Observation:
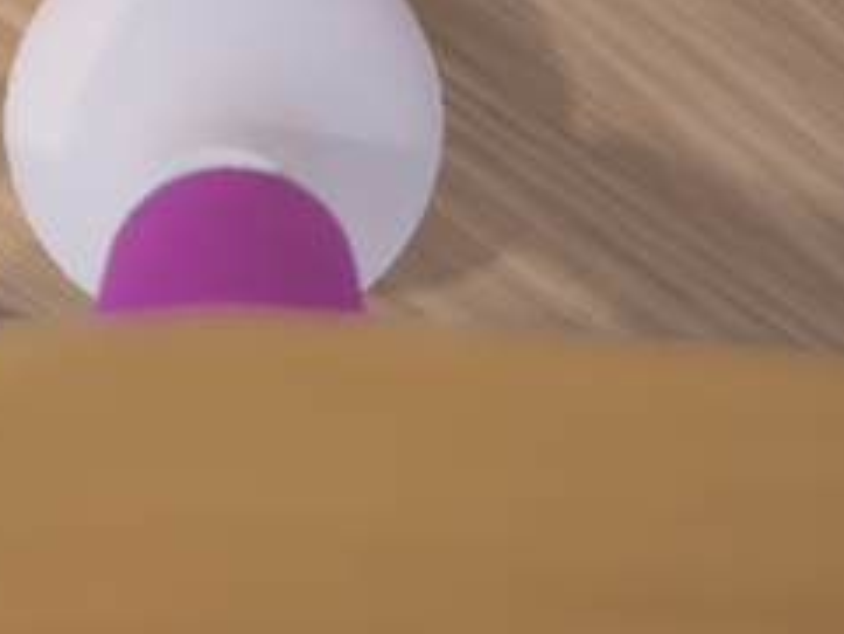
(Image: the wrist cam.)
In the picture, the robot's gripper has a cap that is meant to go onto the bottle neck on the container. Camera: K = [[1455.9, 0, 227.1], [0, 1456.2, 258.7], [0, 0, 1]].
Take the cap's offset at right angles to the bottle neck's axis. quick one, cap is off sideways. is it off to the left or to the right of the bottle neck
to the right
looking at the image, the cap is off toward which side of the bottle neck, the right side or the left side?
the right side
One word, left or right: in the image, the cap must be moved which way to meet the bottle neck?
left
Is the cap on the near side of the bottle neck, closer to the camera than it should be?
Yes
